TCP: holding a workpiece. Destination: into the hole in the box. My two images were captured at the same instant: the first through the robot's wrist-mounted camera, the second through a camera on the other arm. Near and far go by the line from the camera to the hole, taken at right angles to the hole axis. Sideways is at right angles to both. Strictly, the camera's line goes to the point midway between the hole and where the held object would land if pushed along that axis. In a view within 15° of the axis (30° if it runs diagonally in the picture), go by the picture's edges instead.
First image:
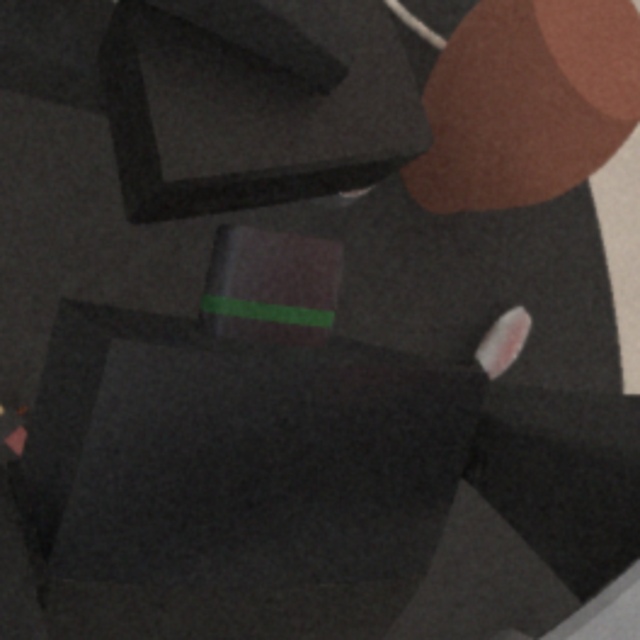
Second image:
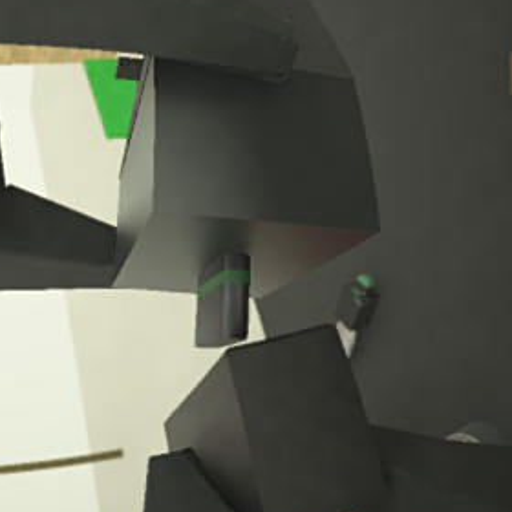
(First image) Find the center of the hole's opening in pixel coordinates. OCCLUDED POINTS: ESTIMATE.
(256, 197)
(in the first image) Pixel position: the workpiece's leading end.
(283, 234)
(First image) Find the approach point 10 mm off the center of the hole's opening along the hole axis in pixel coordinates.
(270, 267)
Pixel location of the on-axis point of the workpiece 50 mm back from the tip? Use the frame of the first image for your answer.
(190, 580)
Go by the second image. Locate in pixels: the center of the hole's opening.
(250, 371)
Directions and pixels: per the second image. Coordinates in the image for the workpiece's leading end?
(219, 344)
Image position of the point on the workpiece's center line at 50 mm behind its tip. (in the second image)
(216, 101)
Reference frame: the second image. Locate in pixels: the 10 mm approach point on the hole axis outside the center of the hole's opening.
(235, 320)
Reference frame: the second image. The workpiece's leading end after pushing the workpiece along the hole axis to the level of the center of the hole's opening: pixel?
(228, 377)
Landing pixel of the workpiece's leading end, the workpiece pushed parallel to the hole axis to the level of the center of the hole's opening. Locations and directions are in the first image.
(274, 188)
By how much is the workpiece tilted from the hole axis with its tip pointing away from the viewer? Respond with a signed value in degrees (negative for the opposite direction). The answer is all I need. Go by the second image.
10
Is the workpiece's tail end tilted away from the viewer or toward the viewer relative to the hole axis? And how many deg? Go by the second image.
toward, 10 degrees
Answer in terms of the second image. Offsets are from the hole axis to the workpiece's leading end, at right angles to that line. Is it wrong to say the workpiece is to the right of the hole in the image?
Yes
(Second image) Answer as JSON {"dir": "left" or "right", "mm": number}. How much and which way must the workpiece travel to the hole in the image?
{"dir": "right", "mm": 4.0}
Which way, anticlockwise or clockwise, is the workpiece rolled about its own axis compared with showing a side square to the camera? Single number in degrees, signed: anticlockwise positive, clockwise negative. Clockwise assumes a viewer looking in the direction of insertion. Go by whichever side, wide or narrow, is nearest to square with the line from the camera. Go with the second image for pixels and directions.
18
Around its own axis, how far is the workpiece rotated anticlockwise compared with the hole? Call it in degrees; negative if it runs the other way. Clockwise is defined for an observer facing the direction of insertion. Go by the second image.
0
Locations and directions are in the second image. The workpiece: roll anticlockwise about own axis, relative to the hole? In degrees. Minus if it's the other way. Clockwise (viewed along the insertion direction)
0
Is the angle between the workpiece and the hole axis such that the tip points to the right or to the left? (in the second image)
left
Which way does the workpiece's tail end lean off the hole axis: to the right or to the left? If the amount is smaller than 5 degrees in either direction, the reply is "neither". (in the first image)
left
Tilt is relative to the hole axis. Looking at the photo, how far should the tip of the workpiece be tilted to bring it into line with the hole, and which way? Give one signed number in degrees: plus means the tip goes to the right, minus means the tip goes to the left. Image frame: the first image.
-21°
